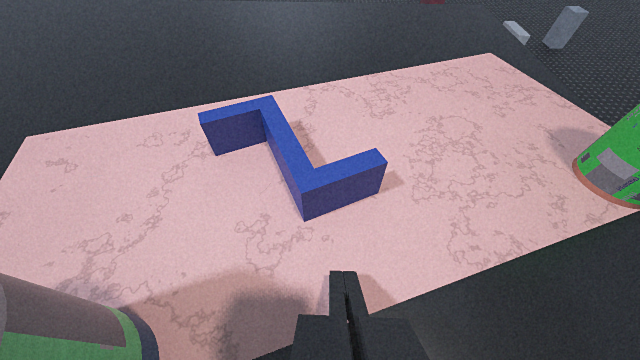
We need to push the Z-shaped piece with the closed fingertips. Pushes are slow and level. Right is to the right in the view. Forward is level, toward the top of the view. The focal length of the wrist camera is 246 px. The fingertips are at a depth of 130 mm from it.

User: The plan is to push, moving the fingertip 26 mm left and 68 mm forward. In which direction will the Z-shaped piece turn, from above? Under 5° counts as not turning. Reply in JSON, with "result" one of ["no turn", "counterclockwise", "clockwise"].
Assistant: {"result": "no turn"}
